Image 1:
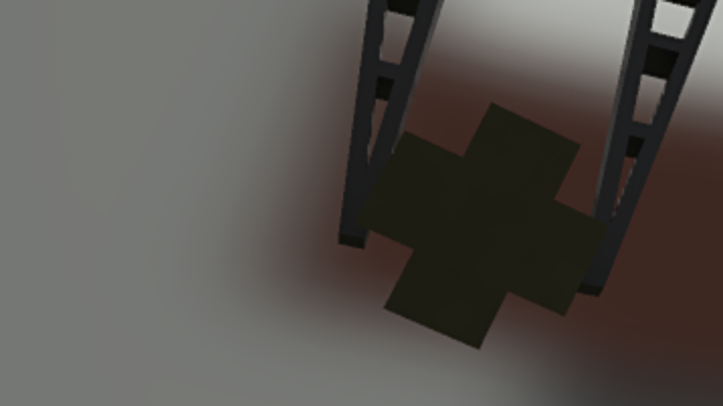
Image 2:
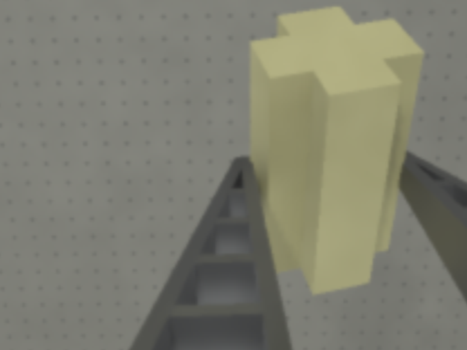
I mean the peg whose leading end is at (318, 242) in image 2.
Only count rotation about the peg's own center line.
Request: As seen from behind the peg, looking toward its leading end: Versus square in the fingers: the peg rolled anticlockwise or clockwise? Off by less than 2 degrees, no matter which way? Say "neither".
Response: Anticlockwise

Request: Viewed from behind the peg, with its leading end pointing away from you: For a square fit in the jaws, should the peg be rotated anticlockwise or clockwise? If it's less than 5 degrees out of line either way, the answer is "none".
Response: Clockwise
